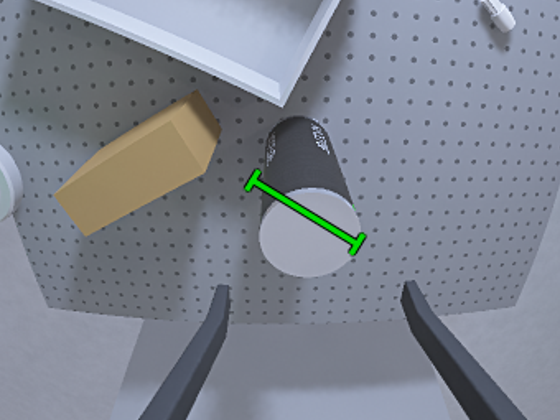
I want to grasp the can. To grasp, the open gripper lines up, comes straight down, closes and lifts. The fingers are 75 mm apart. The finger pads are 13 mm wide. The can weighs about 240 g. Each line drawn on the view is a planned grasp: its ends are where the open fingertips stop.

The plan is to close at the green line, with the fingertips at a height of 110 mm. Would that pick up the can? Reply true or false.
true
